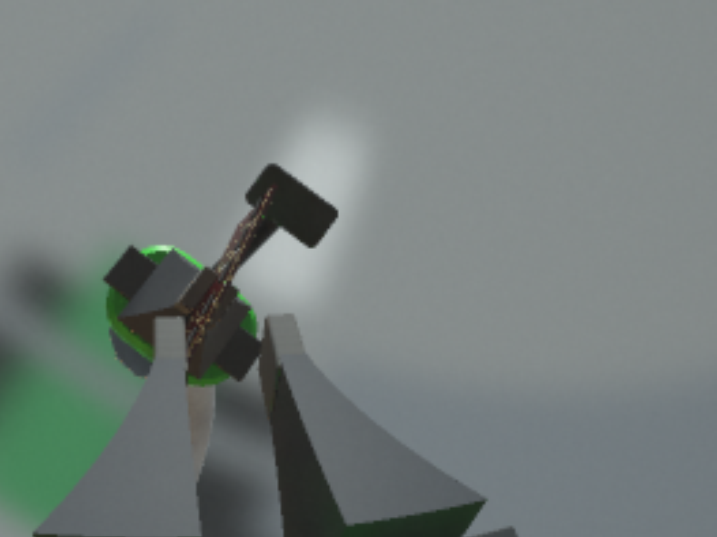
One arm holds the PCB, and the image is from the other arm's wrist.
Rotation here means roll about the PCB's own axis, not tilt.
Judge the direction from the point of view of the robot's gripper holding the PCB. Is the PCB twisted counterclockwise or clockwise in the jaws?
Clockwise
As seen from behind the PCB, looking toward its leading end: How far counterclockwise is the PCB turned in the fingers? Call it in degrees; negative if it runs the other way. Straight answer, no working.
-9
